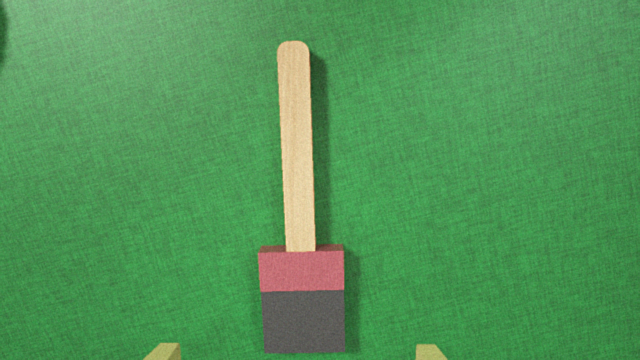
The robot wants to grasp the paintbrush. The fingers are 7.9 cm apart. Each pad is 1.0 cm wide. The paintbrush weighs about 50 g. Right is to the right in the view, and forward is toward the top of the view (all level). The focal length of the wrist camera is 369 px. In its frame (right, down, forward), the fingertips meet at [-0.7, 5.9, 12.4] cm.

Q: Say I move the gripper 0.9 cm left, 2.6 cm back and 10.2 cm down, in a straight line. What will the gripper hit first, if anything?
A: Nothing

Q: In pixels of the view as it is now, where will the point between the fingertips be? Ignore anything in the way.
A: [294, 286]

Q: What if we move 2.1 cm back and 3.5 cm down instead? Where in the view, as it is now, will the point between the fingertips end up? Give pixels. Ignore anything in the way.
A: [303, 348]

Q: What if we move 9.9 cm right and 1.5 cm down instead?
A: [564, 331]

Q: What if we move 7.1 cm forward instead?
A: [295, 145]

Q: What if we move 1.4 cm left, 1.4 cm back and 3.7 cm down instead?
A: [272, 330]

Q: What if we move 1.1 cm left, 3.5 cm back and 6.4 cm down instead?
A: [285, 338]

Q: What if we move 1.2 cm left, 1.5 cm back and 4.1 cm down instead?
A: [277, 328]
